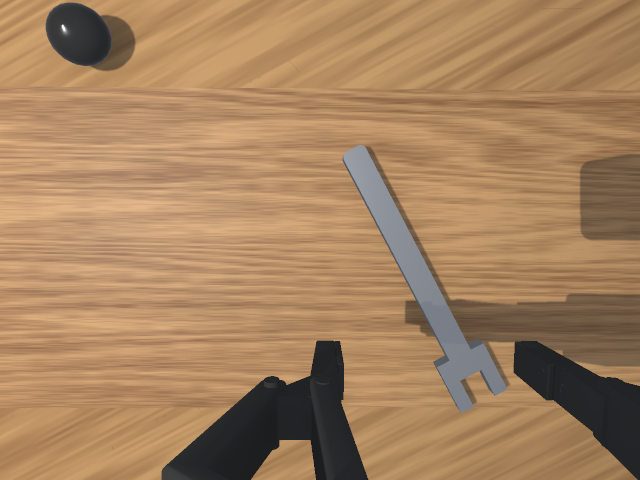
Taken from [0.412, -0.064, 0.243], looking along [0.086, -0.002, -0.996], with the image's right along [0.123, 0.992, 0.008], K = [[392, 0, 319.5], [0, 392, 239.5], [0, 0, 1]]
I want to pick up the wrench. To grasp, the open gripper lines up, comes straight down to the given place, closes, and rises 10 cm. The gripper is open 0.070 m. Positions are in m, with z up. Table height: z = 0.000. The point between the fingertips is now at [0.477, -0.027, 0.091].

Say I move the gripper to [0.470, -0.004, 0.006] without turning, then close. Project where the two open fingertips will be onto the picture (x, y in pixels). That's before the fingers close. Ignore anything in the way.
[367, 287] and [481, 287]

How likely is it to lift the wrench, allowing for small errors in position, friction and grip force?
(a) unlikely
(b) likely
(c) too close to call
c

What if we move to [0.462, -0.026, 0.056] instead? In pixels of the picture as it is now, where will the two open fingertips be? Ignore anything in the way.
[335, 299] and [478, 299]

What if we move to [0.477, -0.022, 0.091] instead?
[353, 354] and [527, 355]

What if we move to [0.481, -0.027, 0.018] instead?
[333, 315] and [452, 316]

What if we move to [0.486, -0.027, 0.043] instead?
[336, 337] and [469, 338]

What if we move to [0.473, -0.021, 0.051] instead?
[346, 317] and [485, 317]

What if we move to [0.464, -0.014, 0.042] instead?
[357, 293] and [490, 293]

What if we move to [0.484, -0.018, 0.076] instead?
[359, 355] and [518, 356]

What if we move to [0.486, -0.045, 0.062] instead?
[300, 355] and [446, 355]
